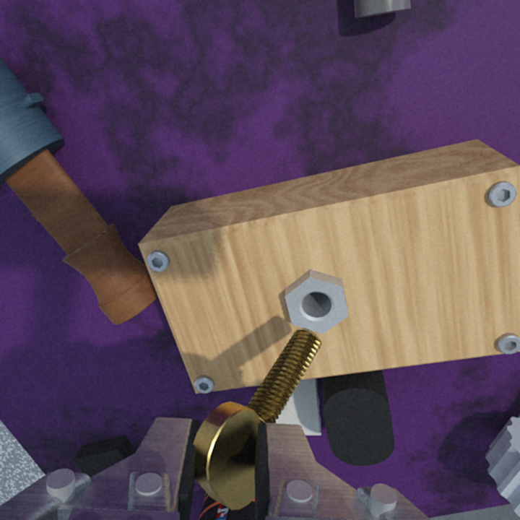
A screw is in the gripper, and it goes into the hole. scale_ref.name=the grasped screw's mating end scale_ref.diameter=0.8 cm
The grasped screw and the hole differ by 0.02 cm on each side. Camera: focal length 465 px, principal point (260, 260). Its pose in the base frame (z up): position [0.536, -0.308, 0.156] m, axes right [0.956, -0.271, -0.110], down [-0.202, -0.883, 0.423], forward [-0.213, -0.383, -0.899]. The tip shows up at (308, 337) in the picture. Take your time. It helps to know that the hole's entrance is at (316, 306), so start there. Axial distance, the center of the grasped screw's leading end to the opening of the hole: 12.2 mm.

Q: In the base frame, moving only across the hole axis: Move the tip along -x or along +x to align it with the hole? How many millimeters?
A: +x, 2.5 mm
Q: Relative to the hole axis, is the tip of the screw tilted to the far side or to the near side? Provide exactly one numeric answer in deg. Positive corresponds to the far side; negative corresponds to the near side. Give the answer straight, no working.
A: -23
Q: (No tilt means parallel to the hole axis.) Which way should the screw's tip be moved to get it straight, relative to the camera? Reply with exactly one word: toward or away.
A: away
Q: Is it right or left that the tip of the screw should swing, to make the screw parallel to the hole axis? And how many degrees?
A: Left, 26°
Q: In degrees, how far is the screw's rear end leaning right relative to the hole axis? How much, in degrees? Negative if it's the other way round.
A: -26
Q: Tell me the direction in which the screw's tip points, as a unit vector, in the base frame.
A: [0.51, 0.23, -0.83]
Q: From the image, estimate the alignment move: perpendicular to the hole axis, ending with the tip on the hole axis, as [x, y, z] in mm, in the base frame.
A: [2.5, 1.6, 0.0]
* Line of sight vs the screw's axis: 61°
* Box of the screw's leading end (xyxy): [295, 327, 321, 347]
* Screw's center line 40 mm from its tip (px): (222, 476)
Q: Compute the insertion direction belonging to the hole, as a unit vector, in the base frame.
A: [0.00, 0.00, -1.00]
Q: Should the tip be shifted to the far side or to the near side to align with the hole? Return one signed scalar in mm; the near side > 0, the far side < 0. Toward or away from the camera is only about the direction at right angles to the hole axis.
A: 2.2
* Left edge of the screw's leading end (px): (295, 331)
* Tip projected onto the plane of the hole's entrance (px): (309, 312)
